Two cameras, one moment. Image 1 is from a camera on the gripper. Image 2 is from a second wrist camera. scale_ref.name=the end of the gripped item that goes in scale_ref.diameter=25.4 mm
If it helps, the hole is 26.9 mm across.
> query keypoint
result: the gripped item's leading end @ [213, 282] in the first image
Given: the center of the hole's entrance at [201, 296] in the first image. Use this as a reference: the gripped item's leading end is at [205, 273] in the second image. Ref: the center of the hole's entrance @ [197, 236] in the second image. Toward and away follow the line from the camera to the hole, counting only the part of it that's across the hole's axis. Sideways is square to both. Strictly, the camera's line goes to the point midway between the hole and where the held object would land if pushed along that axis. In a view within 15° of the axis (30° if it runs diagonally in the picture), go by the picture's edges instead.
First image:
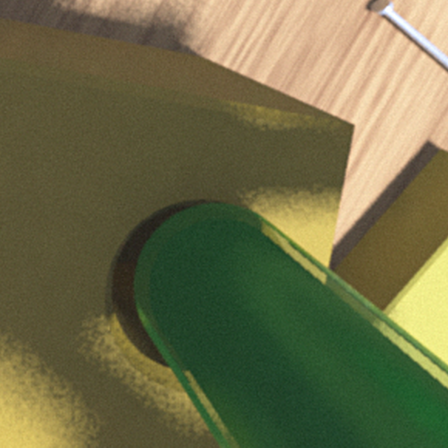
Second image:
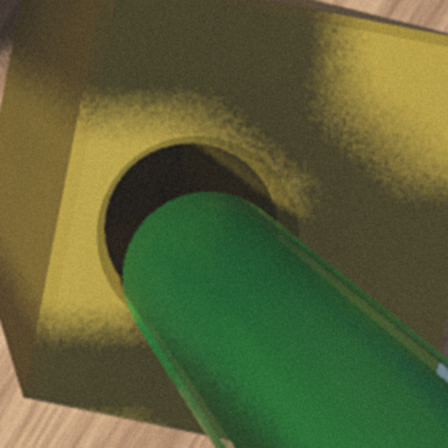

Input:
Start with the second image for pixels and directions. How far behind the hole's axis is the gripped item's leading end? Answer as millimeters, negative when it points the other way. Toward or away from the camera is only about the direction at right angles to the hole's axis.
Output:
+2.7
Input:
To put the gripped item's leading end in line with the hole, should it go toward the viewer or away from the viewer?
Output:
Toward
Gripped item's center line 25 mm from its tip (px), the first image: [345, 429]
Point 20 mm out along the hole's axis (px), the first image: [294, 406]
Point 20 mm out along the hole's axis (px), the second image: [290, 334]
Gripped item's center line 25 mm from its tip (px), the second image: [342, 425]
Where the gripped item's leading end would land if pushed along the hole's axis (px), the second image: [195, 262]
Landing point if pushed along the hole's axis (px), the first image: [203, 271]
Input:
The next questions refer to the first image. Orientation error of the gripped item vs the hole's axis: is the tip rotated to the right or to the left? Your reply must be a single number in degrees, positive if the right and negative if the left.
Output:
+1
